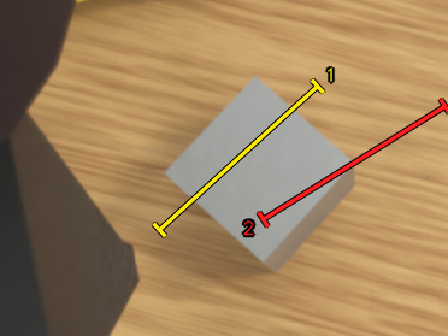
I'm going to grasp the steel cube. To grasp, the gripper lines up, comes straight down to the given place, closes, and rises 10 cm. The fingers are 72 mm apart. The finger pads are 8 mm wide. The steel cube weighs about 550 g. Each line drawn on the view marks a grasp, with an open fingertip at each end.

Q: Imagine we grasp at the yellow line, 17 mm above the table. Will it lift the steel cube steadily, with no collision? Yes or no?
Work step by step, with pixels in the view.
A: Open fingertips: [159, 229] and [317, 86]
Way in: clear.
The fingers overlap it by 24 mm from their tips.
Width at the pads: 41 mm
Once gripped, the pads press on it about 5° from head-on.
Weight: about 550 g
Center of mass: [266, 180], 13 mm horizontally from the middle of where it's gripped
The pads can hold that.
Answer: Yes
